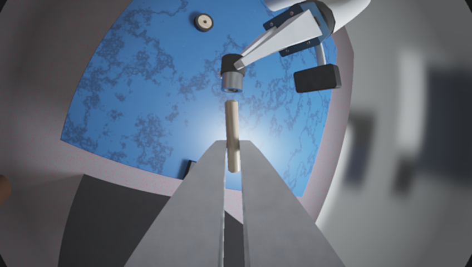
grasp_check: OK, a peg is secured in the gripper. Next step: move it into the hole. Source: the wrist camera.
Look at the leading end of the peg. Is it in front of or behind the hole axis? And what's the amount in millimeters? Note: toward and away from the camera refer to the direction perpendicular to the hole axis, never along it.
Unclear from this view: probably between 14.0 mm in front and 0.0 mm. A closer look or another angle would help.

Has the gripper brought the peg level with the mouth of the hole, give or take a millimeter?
No
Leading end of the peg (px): (230, 100)
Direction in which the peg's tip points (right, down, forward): [-0.04, -0.99, -0.12]

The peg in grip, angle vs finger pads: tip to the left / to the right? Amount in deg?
Left, 2°

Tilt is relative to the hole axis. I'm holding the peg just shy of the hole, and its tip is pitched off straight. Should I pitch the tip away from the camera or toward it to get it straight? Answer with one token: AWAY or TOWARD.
AWAY

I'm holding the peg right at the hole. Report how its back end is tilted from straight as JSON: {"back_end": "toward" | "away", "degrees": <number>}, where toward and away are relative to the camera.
{"back_end": "away", "degrees": 6}
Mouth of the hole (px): (231, 90)
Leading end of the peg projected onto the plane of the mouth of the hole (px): (231, 88)
